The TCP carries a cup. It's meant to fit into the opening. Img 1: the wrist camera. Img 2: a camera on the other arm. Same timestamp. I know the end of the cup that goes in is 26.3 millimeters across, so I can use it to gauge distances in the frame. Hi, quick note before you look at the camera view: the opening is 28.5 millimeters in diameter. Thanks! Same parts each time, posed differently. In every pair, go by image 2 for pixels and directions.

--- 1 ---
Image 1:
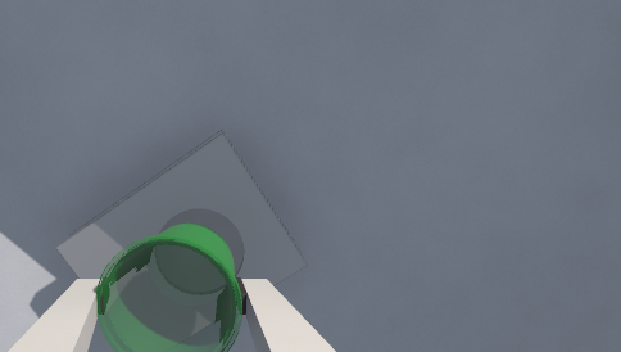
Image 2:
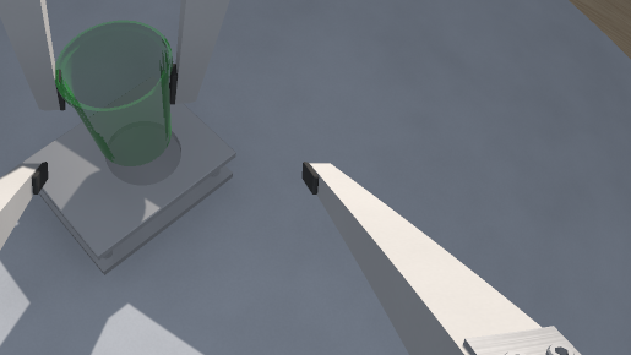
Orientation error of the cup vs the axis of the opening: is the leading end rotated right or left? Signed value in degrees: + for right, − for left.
6

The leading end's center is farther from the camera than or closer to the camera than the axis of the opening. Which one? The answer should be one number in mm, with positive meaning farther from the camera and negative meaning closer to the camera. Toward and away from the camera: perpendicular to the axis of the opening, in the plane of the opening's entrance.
-0.7

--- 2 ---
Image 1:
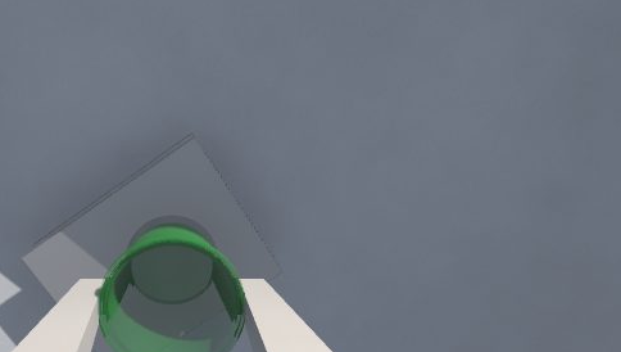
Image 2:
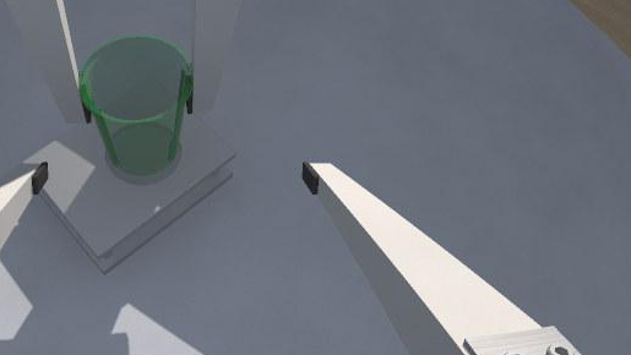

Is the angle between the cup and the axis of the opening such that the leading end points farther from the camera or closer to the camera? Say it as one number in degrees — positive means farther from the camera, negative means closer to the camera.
0

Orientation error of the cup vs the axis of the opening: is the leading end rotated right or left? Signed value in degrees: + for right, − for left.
0

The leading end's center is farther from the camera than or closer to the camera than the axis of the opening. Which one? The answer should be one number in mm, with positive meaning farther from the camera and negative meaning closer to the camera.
0.0

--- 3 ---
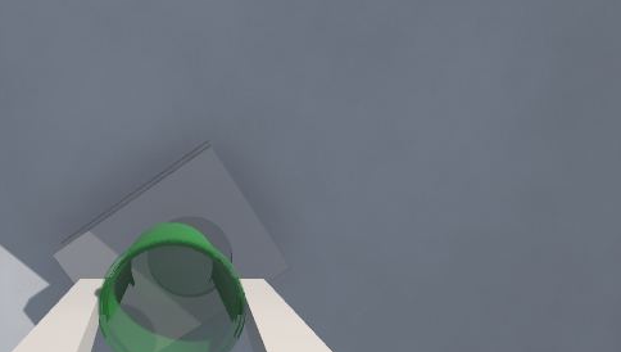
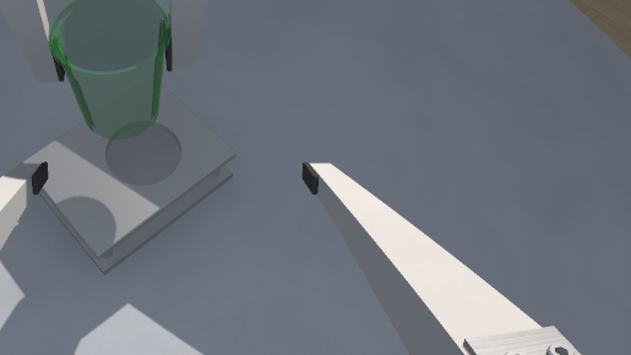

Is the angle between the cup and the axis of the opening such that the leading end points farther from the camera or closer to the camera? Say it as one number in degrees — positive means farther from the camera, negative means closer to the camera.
0

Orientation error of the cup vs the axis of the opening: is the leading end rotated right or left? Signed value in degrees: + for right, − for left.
0

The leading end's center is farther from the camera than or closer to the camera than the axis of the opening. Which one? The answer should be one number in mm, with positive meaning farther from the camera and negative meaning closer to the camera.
4.2

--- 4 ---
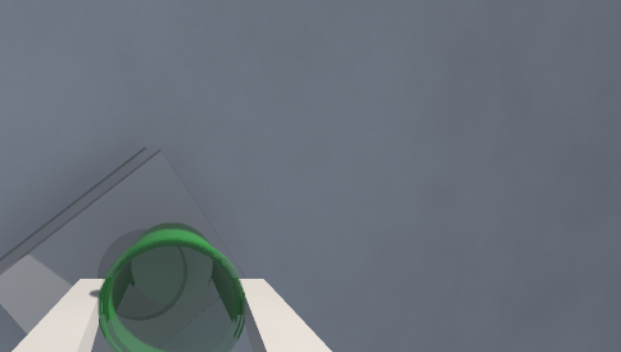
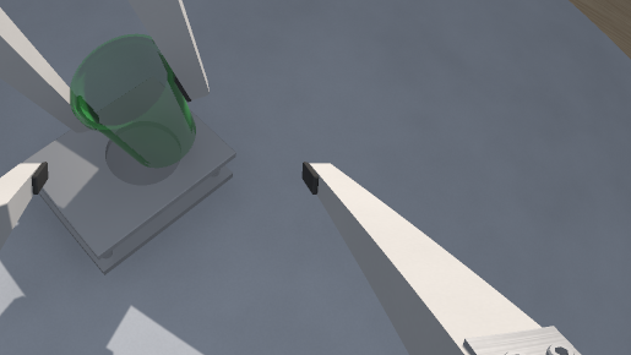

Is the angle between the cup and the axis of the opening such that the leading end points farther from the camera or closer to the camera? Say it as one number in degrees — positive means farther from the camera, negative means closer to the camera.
3

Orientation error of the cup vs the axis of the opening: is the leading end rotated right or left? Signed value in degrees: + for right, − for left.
19

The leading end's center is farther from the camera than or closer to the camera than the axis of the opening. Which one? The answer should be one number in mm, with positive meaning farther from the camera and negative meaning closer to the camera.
3.5
